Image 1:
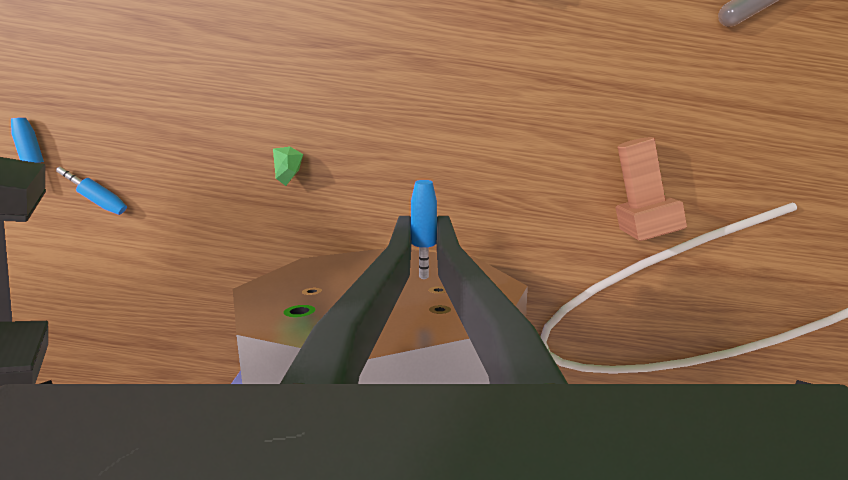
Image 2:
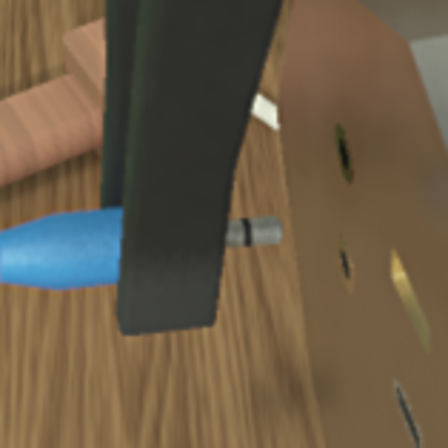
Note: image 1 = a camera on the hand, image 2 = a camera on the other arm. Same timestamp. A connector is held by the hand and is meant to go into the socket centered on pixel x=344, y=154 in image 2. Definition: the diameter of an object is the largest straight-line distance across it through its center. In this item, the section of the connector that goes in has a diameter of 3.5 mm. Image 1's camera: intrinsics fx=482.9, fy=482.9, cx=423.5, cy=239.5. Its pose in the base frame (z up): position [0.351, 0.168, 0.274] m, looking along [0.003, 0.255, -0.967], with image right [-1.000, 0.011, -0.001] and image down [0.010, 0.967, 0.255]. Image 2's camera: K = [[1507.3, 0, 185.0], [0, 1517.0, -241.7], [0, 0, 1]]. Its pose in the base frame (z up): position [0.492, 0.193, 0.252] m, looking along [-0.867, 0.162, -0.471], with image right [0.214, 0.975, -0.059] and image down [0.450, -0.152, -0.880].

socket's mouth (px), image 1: (440, 309)
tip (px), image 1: (424, 277)
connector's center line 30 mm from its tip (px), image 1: (424, 199)
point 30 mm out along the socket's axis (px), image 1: (439, 229)
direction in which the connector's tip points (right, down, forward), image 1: [0.00, 0.93, 0.38]
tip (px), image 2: (279, 229)
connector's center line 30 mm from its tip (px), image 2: (50, 252)
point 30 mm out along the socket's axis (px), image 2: (122, 199)
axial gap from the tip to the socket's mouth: 10.6 mm
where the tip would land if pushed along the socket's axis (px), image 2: (357, 212)
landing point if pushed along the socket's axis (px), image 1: (424, 304)
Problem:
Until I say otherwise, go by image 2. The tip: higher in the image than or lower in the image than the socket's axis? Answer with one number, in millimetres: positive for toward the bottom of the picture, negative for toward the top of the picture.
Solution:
7.6
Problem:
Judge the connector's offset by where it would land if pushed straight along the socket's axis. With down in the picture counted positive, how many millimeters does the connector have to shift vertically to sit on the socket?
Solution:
-7.6 mm
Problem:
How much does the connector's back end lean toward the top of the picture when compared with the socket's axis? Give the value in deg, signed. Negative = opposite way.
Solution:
5.7
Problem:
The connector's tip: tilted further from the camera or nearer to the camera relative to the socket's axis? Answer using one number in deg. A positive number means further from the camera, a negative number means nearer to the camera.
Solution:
4.9
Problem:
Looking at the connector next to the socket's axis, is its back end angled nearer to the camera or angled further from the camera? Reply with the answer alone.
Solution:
nearer
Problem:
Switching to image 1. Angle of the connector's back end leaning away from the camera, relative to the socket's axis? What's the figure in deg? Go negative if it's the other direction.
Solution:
-7.4
